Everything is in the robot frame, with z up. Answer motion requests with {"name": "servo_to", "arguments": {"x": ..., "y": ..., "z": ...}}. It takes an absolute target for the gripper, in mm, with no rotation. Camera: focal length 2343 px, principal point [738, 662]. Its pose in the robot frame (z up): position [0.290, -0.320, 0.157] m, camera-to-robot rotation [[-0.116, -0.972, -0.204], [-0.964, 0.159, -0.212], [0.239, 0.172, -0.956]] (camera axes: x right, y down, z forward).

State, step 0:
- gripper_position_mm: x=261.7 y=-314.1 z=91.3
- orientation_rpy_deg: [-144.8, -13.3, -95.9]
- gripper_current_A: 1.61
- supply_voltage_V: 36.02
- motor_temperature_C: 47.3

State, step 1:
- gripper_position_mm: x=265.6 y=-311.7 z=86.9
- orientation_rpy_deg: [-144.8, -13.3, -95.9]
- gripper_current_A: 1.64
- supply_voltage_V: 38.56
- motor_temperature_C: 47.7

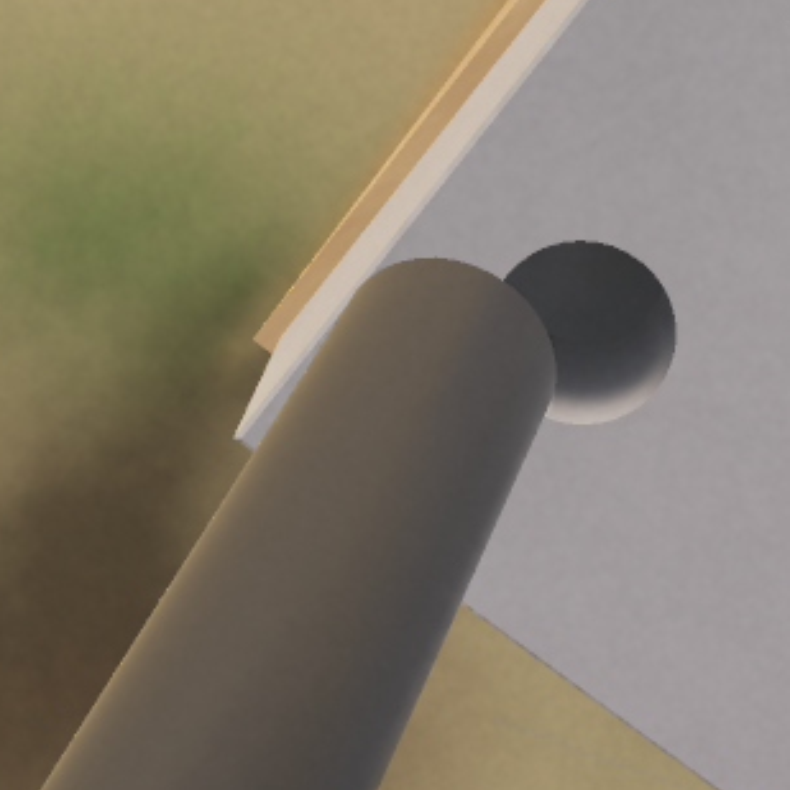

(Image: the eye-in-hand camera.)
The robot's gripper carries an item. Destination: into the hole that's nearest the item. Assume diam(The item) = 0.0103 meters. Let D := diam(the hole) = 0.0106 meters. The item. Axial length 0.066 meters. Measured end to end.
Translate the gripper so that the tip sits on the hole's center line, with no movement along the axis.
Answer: {"name": "servo_to", "arguments": {"x": 260.0, "y": -317.1, "z": 86.9}}
